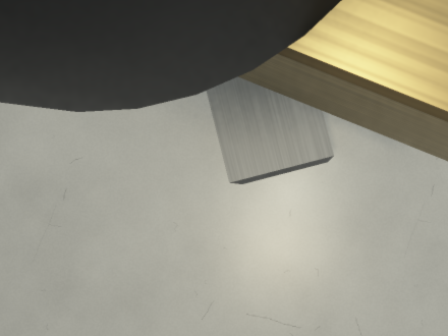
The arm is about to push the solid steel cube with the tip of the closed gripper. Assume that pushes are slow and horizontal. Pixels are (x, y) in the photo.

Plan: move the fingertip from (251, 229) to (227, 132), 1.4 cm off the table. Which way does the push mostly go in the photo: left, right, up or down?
up

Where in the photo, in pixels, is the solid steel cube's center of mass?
(271, 124)

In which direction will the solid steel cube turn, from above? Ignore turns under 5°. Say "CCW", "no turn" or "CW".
CW
